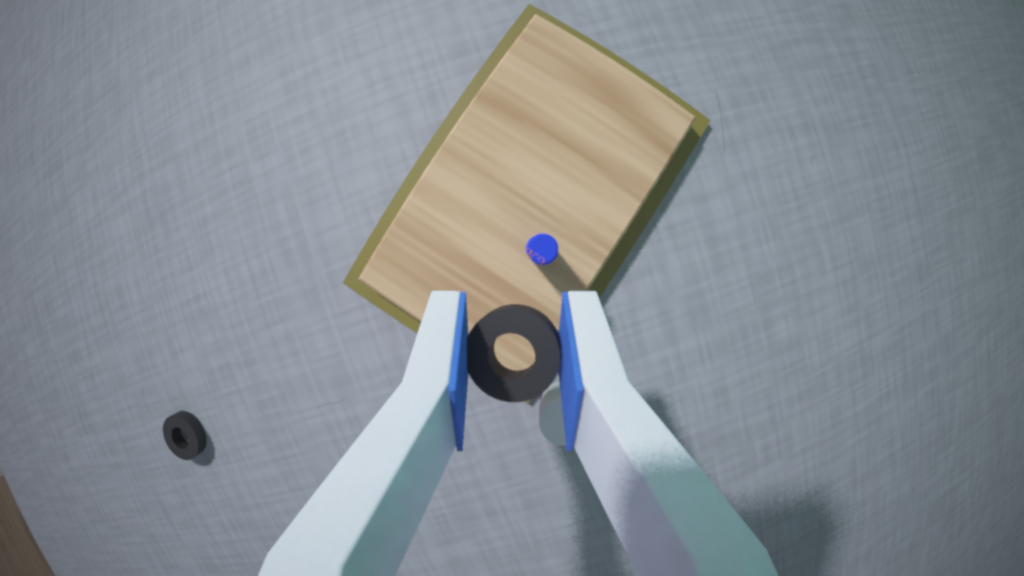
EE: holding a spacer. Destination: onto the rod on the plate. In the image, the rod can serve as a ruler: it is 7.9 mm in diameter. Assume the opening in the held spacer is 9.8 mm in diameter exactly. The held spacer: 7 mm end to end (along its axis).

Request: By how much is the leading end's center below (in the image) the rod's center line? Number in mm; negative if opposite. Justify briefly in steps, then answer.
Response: Leading end at (516, 348), rod at (543, 249)
Gap along the axis ≈ 15.3 mm
Pushed straight on, it lands at (516, 335)
Its miss has a component of 86.9 px down in the image
Scale that way ≈ 4.02 px/mm
Offset = 86.9 / 4.02 = 21.6 mm
=> 21.6
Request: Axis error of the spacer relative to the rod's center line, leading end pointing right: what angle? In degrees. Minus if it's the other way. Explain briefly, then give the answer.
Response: Leading end at (516, 348)
10 mm back along its center line: (508, 360)
If it were straight, that would be at (516, 359)
The difference has a component of 7.3 px left
At about 5.04 px/mm, that's 7.3 / 5.04 = 1.4 mm
Its rear end leans asin(1.4 / 10) = 8° that way, so its leading end points right
=> 8
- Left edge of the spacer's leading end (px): (471, 347)
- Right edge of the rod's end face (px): (556, 249)
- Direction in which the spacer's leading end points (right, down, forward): [0.16, -0.11, 0.98]
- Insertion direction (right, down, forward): [0.01, -0.09, 1.00]
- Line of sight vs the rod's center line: 3°
